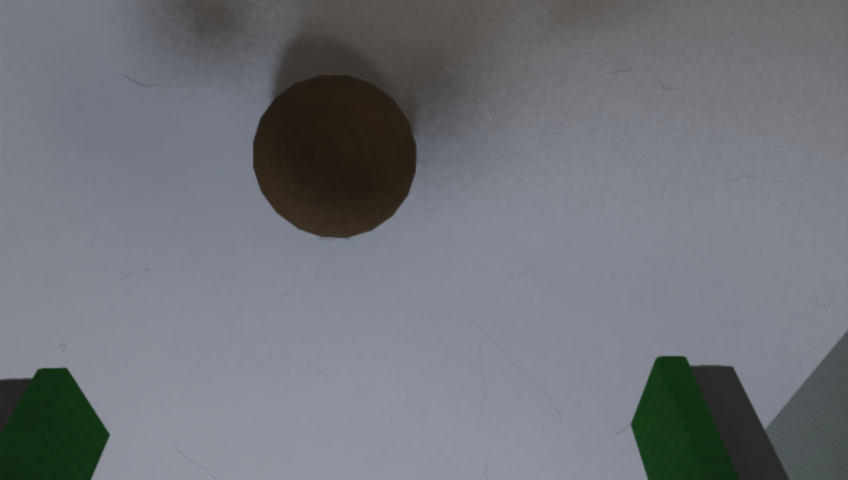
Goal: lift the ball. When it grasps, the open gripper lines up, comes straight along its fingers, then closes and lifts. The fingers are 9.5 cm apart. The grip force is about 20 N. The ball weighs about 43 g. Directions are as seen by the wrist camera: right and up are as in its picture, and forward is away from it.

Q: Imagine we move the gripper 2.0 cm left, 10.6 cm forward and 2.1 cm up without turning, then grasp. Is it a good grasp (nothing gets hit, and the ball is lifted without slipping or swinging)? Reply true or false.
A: false
